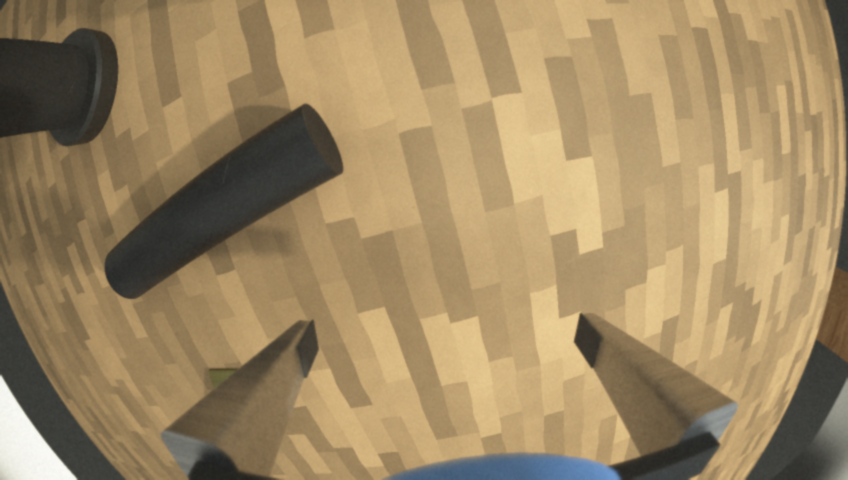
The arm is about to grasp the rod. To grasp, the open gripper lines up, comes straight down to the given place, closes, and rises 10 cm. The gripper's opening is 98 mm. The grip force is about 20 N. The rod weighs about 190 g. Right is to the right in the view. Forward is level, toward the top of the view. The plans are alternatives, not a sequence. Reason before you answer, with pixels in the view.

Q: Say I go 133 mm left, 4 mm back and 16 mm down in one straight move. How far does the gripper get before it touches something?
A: Path of the gripper's tip: [450, 335] to [172, 308]
Height above the table: 80 mm to 64 mm
Nothing is in the way.
Answer: All the way

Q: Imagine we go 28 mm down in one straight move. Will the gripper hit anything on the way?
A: Path of the gripper's tip: [450, 335] to [445, 300]
Height above the table: 80 mm to 53 mm
Nothing is in the way.
Answer: No.

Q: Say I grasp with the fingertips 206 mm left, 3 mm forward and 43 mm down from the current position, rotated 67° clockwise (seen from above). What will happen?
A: Open fingertips: [86, 203] and [154, 334]
Their height above the table: 37 mm
Way in: clear.
The fingers overlap it by 2 mm from their tips.
They meet a corner or a slope.
That's too steep for friction to hold.
Answer: It slips out as the fingers close.

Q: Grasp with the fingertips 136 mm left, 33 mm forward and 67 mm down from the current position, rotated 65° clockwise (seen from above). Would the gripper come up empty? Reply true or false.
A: Open fingertips: [172, 139] and [246, 283]
Their height above the table: 14 mm
Way in: clear.
The fingers overlap it by 26 mm from their tips.
Width at the pads: 38 mm
Once gripped, the pads press on it head-on.
Weight: about 190 g
Center of mass: [198, 216], 2 mm horizontally from the middle of where it's gripped
The pads can hold that.
Answer: false
